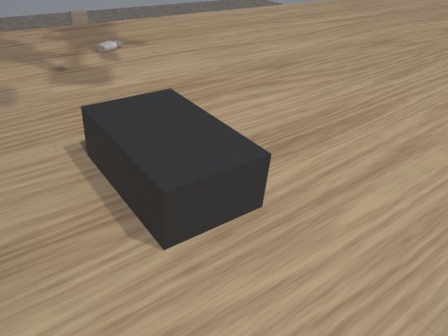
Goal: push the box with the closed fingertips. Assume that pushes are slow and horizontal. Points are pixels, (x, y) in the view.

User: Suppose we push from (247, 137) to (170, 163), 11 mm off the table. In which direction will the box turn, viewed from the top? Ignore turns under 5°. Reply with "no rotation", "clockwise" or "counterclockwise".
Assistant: no rotation

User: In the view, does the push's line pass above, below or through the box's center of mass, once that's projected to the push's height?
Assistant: Through it

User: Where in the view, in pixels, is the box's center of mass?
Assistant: (167, 154)

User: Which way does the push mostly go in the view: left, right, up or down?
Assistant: left
